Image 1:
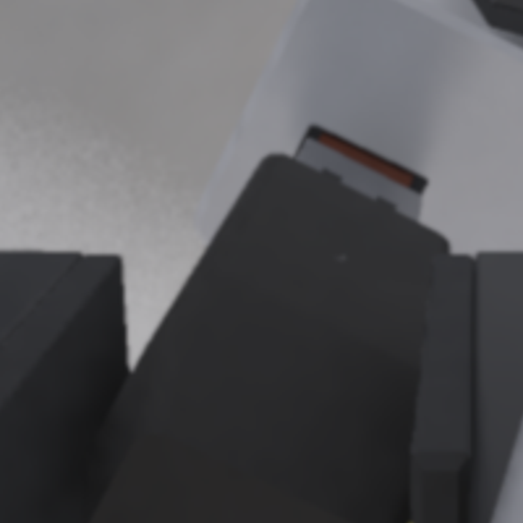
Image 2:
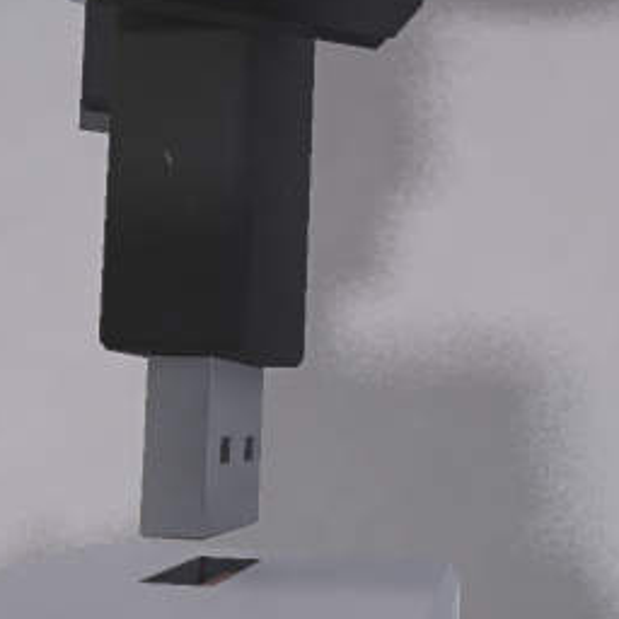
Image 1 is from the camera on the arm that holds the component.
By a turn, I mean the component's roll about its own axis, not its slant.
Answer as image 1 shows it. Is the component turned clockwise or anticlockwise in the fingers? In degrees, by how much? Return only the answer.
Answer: 28.7° clockwise

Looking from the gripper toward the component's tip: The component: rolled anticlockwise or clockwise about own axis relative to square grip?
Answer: clockwise

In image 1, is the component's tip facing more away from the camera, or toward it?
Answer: away

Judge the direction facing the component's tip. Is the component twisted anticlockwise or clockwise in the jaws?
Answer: anticlockwise

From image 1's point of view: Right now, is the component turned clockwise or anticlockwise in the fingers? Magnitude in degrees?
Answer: 28.7° clockwise
